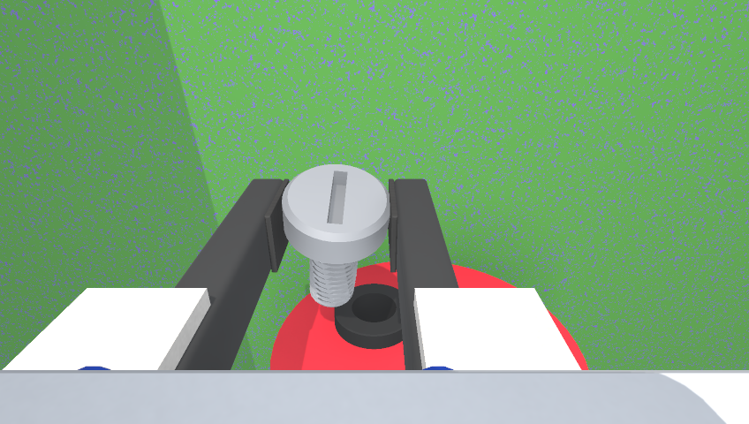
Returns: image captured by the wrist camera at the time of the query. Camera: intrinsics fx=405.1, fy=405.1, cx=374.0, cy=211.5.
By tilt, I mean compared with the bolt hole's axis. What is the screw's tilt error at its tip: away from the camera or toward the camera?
The tip is off by 20° away from the camera.

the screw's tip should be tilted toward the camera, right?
yes

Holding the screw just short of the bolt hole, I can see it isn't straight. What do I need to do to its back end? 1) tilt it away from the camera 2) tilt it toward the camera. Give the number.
1

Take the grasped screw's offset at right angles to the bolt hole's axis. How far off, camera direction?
1 mm too close to the camera.

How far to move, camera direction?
1 mm away from the camera.

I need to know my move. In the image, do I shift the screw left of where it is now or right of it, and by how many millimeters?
Right of it, 15 mm

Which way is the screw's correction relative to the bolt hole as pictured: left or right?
Right

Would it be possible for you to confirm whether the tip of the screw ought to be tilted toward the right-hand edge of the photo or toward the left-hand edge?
It ought to be tilted toward the right-hand edge.
